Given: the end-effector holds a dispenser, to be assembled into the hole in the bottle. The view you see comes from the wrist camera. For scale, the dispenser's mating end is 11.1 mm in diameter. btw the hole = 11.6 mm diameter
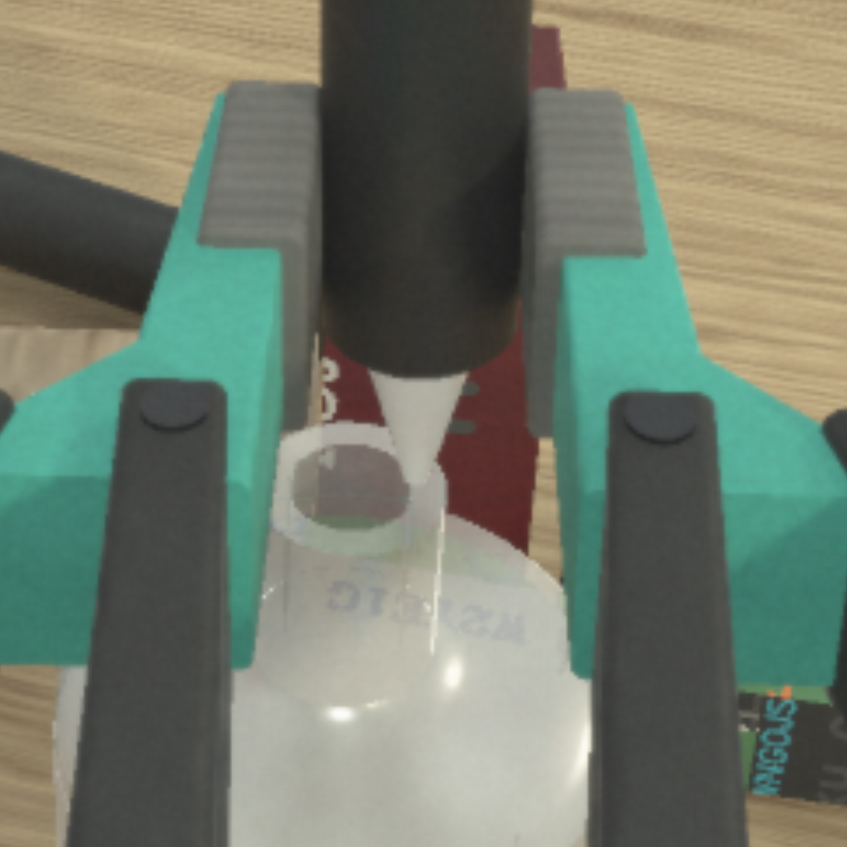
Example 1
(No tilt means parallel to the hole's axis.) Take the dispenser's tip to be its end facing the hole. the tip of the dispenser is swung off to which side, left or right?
right
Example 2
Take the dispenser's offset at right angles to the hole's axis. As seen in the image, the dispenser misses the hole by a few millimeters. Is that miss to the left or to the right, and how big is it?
To the right, 6 mm
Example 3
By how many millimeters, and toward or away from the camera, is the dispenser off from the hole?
1 mm toward the camera.
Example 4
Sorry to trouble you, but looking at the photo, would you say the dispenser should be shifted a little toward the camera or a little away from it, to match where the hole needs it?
away
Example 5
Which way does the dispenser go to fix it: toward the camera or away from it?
Away from the camera, 1 mm.
